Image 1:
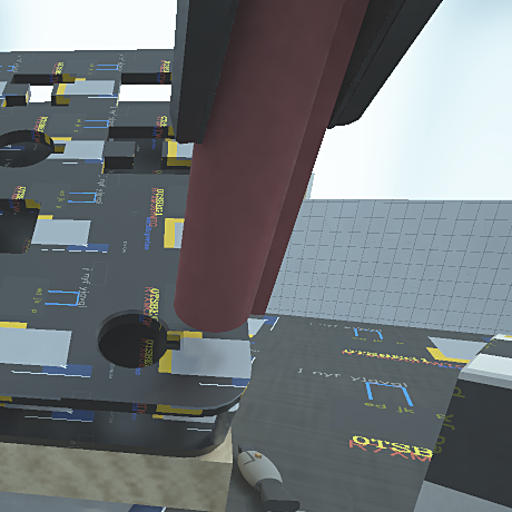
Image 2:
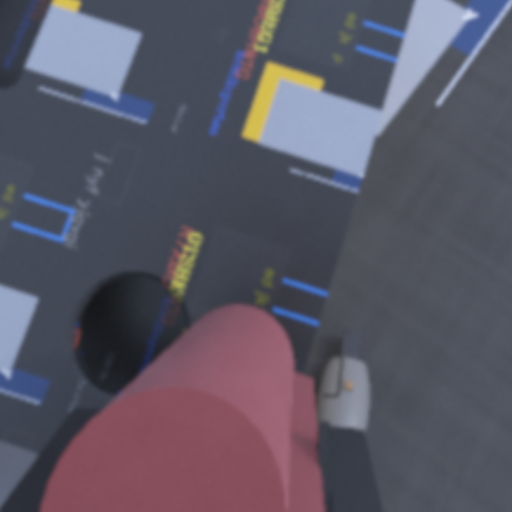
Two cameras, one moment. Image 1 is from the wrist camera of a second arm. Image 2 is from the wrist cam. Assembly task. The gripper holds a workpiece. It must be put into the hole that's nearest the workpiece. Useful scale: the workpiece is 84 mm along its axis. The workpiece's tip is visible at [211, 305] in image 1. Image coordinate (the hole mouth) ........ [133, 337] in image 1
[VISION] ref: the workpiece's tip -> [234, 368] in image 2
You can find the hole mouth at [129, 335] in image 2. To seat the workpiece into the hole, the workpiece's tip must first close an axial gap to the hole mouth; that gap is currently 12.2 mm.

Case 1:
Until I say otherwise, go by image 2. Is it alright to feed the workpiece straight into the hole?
Not yet. Tilt the workpiece's back end 4 degrees toward the bottom of the picture, pivoting on its tip. Shift the workpiece 21.9 mm to the left and 3.6 mm toward the top of the picture. Then guide it straight in.
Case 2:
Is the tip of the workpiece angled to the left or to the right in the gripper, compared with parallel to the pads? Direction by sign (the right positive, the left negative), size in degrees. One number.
0
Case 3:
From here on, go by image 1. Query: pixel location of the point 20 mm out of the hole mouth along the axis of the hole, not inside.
[135, 290]
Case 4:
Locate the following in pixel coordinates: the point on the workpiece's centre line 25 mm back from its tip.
[228, 228]
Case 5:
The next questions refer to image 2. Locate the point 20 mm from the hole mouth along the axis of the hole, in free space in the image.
[105, 358]
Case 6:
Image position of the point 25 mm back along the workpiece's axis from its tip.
[222, 394]
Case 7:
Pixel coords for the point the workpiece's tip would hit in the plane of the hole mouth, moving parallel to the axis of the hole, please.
[239, 353]
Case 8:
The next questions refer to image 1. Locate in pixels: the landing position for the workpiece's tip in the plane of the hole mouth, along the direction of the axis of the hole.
[204, 334]
